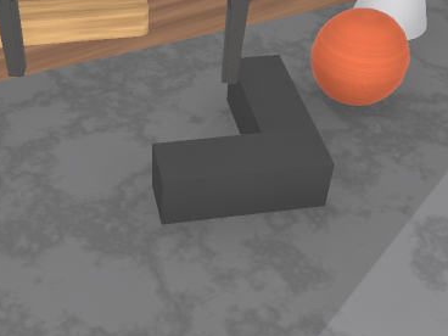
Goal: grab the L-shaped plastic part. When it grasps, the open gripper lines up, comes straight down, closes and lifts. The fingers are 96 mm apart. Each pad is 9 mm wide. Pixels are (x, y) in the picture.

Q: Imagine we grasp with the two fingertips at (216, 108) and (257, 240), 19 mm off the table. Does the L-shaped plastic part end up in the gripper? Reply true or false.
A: true
